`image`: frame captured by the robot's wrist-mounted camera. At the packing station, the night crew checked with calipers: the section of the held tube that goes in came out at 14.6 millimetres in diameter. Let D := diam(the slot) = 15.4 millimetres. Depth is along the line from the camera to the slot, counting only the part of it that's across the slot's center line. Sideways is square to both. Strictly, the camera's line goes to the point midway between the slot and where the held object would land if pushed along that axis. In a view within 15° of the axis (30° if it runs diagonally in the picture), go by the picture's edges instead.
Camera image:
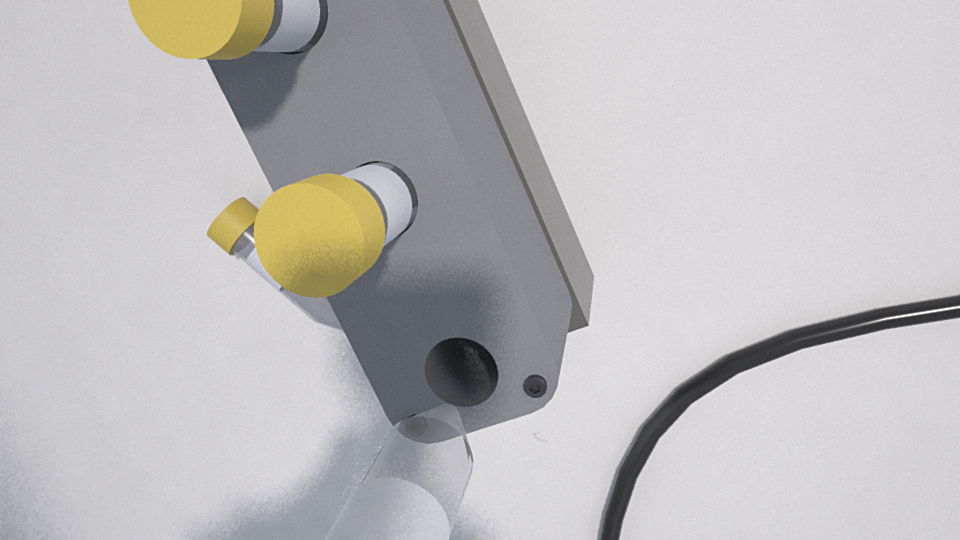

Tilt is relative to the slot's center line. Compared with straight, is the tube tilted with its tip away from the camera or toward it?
It's tilted with its tip toward the camera.

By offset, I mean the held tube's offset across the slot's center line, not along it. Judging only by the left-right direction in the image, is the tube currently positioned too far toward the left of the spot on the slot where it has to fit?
No

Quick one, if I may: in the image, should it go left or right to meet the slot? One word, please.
left

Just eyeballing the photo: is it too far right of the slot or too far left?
It's too far right.

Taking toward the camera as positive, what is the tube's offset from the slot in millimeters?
2.7 mm
